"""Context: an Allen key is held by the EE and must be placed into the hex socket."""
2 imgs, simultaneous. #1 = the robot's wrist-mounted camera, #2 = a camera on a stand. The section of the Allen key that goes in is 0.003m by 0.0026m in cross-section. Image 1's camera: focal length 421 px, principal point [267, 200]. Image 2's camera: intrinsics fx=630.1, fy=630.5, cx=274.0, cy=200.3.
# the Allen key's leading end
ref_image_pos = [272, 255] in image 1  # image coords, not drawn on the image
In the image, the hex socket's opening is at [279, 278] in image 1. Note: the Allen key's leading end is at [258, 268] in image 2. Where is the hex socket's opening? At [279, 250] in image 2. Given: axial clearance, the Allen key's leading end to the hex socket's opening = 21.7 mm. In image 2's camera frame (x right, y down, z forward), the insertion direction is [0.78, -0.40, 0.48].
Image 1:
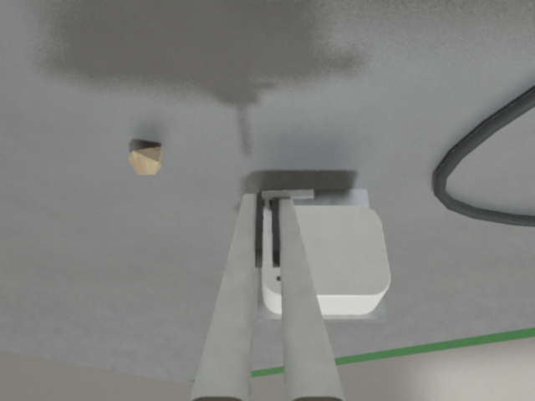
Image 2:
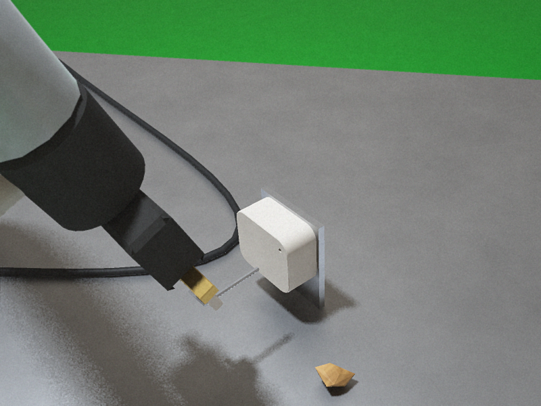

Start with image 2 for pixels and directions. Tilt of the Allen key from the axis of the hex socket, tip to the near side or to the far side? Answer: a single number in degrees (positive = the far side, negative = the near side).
+1
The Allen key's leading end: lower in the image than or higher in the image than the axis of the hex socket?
lower
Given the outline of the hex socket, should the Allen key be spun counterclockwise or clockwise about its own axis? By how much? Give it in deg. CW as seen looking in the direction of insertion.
Can't tell exactly from this view: probably between 11° clockwise and 27° counterclockwise. A closer look or another angle would help.
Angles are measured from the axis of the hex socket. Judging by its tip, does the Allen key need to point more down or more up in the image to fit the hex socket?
down
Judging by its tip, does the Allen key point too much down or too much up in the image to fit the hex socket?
up
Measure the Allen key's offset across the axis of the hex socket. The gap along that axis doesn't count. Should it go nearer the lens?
No
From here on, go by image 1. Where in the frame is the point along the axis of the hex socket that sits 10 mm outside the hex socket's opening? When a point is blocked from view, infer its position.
[279, 269]
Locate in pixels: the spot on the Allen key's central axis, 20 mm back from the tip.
[270, 232]
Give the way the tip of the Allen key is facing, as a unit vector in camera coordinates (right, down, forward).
[0.05, 0.56, 0.83]
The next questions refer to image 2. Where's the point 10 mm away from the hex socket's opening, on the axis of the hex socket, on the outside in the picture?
[268, 256]
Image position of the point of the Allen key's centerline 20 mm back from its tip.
[234, 283]
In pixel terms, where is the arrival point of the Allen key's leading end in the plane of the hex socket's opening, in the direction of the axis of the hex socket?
[283, 254]
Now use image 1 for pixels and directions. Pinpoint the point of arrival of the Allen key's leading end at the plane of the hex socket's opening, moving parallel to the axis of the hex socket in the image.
[271, 275]
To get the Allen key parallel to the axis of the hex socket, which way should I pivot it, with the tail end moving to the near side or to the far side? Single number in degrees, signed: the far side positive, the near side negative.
-1
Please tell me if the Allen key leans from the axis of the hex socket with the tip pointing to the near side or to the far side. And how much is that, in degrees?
1° to the near side
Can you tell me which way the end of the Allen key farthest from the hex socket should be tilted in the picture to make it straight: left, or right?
Right
